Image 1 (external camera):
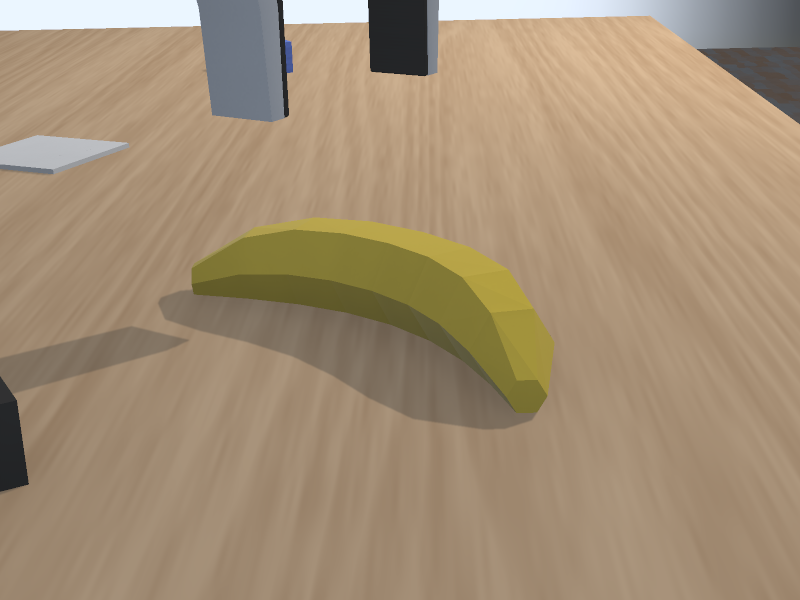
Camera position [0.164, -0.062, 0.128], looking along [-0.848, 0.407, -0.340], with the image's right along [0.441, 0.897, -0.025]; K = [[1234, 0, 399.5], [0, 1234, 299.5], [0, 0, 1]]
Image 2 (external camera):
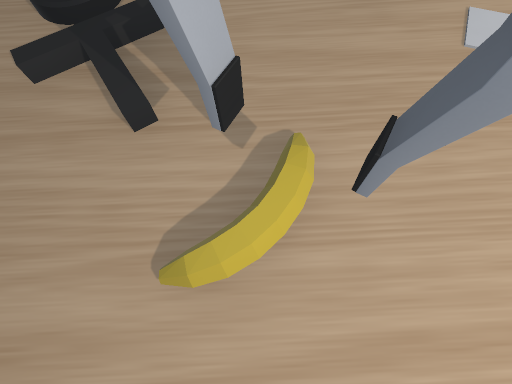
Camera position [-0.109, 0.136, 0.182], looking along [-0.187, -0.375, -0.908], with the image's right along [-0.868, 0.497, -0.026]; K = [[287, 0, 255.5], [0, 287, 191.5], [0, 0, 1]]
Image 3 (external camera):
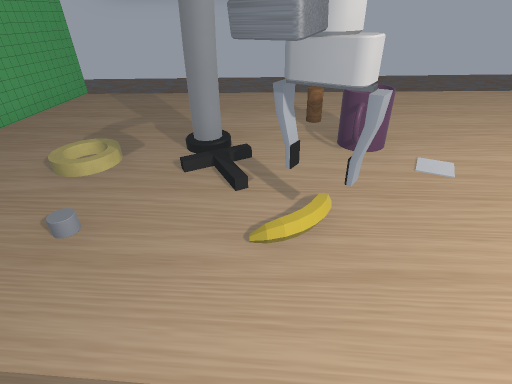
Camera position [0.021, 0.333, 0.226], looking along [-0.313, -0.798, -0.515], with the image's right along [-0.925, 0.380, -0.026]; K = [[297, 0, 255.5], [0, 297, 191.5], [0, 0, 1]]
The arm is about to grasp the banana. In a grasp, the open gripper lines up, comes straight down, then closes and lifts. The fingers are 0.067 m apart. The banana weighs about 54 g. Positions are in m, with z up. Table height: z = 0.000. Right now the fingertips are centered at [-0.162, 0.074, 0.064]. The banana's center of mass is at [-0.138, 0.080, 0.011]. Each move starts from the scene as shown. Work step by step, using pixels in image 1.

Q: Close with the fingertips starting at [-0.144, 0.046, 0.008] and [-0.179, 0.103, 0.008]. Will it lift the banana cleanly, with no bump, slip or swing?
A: Open fingertips: [272, 311] and [401, 248]
Their height above the table: 0.008 m
Way in: clear.
The fingers overlap it by 0.016 m from their tips.
Width at the pads: 0.028 m
Once gripped, the pads press on it head-on.
Weight: about 54 g
Center of mass: [391, 287], 0.022 m horizontally from the middle of where it's gripped
The pads can hold that.
Answer: Yes.

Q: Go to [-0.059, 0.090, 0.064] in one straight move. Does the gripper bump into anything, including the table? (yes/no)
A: Path of the gripper's tip: [333, 92] to [580, 155]
Height above the table: 0.064 m to 0.064 m
Nothing is in the way.
Answer: no

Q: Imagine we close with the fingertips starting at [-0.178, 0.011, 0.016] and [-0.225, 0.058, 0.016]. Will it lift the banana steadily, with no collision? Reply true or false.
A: Open fingertips: [116, 273] and [220, 211]
Their height above the table: 0.016 m
Way in: clear.
Between the pads: nothing. They close 0.005 m short of it.
Answer: false

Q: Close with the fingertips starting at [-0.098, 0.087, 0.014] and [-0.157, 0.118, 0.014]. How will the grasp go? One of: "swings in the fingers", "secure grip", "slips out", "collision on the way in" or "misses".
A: Open fingertips: [484, 316] and [475, 240]
Their height above the table: 0.014 m
Way in: a finger hits the banana at [470, 288].
Answer: collision on the way in

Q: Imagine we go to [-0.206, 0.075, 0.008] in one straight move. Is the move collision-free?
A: Path of the gripper's tip: [333, 92] to [289, 240]
Height above the table: 0.064 m to 0.008 m
After 0.063 m, a finger hits the banana at [241, 252].
Answer: No

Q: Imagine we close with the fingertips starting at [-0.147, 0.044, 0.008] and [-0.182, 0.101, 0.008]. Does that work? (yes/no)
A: Open fingertips: [261, 309] and [391, 246]
Their height above the table: 0.008 m
Way in: clear.
The fingers overlap it by 0.016 m from their tips.
Width at the pads: 0.029 m
Once gripped, the pads press on it head-on.
Weight: about 54 g
Center of mass: [391, 287], 0.027 m horizontally from the middle of where it's gripped
The pads can hold that.
Answer: yes
